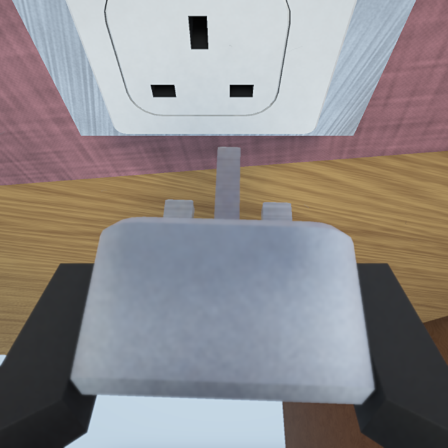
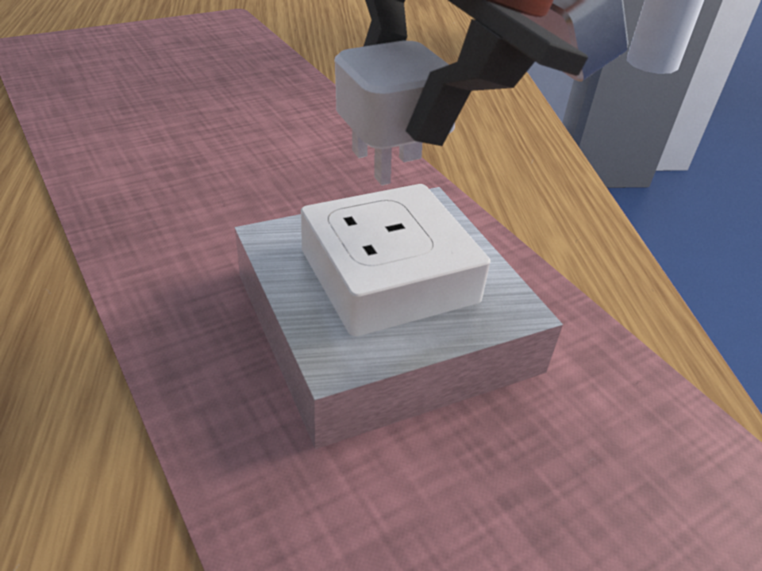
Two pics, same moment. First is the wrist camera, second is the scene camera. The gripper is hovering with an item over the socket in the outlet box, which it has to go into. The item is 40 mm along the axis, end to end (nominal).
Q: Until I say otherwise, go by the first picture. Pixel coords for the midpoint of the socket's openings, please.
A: (200, 61)
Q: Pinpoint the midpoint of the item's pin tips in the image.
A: (228, 181)
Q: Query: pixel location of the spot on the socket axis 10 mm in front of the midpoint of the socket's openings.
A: (199, 87)
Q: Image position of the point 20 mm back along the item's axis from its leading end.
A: (225, 274)
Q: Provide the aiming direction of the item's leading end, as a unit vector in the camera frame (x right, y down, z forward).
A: [0.03, -0.89, 0.45]
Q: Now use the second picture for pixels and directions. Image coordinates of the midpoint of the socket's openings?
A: (379, 230)
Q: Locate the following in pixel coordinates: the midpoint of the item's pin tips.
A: (393, 162)
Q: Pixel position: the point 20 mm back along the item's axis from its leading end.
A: (394, 115)
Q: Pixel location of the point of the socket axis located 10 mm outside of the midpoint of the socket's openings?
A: (381, 212)
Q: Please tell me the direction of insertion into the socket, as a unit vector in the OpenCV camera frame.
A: [-0.07, 0.75, 0.66]
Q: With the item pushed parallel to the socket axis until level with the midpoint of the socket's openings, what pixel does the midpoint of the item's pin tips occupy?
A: (386, 240)
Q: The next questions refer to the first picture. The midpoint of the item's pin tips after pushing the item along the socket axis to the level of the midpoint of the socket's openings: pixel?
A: (227, 61)
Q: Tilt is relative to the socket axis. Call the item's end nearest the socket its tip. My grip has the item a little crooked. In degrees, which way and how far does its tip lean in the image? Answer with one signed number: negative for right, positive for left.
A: -2°
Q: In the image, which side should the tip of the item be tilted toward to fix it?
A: Left
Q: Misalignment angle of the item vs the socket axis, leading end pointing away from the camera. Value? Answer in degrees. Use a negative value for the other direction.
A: -2
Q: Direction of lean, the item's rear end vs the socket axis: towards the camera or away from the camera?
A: Away
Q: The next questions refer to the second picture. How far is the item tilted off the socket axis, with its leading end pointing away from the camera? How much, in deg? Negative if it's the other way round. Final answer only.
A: -1
